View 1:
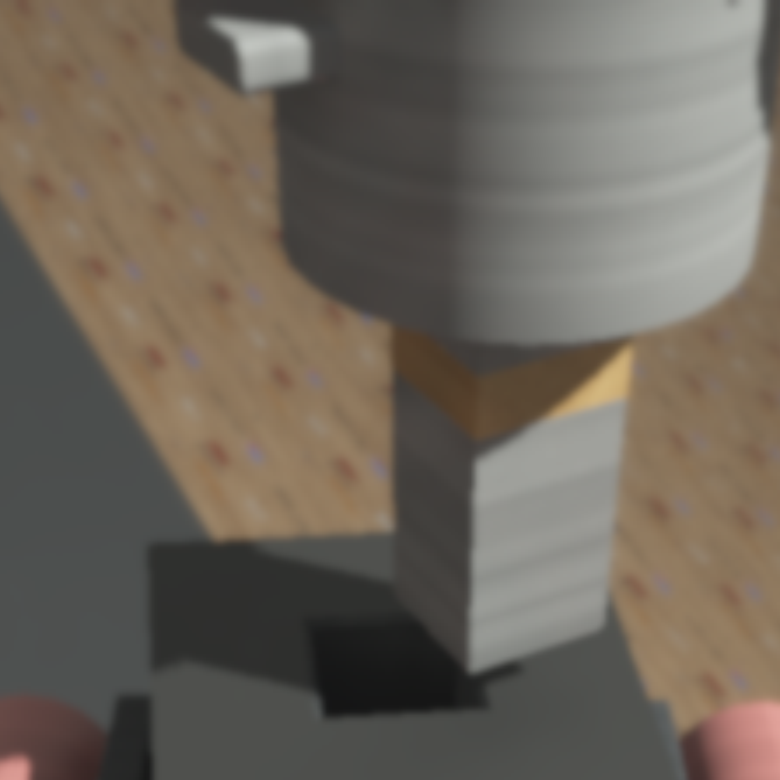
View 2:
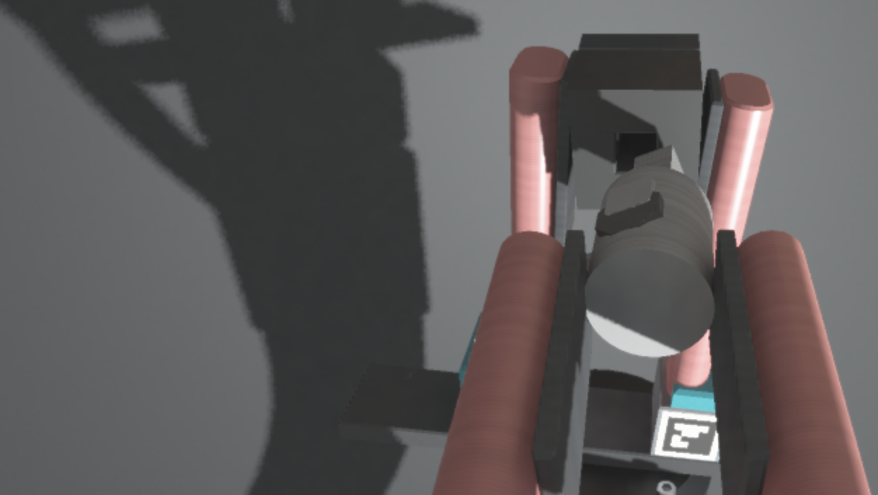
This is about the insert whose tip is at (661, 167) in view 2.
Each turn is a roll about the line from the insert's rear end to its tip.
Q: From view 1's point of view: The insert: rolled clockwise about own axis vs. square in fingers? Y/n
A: No
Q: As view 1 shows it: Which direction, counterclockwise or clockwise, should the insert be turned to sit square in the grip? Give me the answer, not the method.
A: Clockwise
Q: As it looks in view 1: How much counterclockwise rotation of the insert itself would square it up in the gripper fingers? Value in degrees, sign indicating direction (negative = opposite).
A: -22
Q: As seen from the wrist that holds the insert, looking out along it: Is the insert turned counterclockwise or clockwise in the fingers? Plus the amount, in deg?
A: 22° counterclockwise
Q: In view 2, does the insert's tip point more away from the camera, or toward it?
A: Away
